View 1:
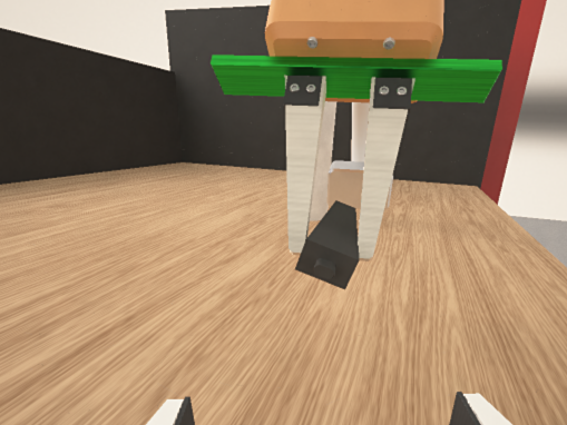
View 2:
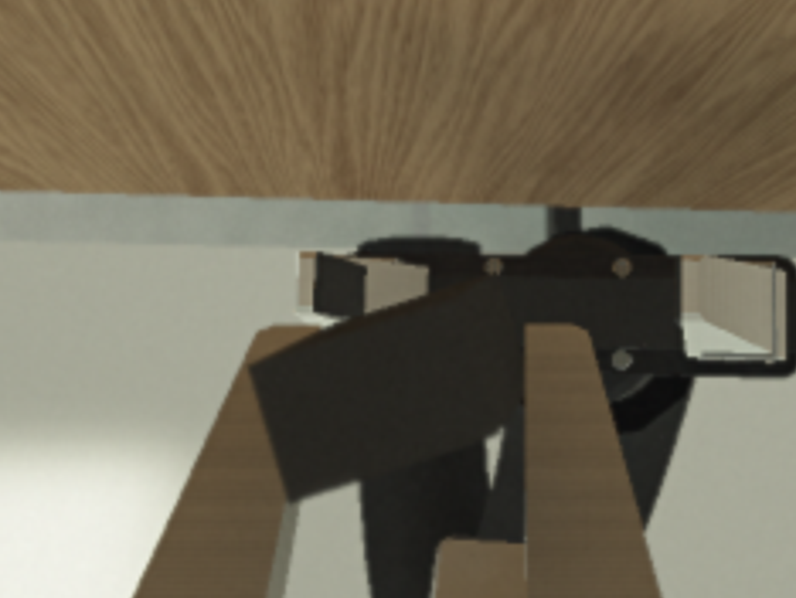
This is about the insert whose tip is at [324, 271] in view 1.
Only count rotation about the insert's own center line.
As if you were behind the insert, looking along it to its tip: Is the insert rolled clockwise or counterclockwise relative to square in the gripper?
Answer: Counterclockwise
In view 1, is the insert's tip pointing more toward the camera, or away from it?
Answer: Toward
